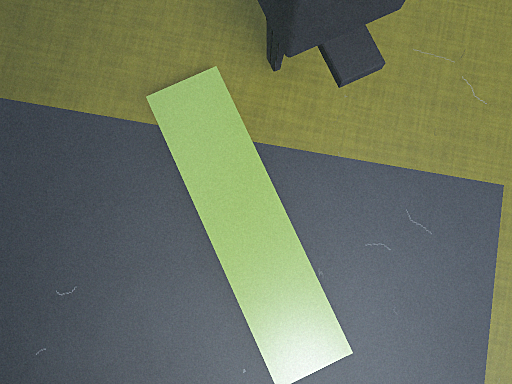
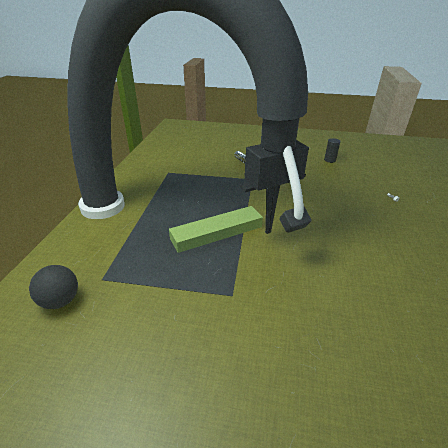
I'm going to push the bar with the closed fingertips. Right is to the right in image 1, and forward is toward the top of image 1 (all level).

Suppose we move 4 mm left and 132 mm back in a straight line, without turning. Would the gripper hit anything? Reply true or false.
true
